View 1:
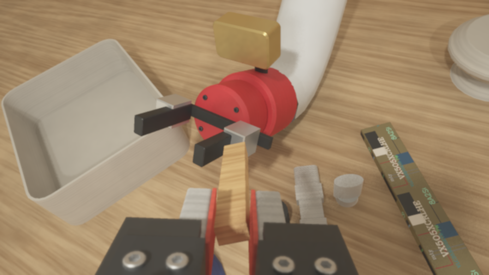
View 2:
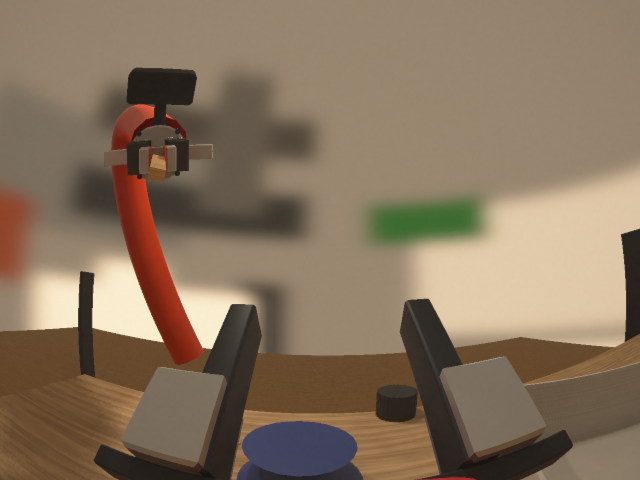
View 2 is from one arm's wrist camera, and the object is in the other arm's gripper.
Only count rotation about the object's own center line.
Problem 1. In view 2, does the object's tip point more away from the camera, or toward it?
Toward

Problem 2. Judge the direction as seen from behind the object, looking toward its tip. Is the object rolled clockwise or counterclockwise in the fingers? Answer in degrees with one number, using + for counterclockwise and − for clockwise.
16
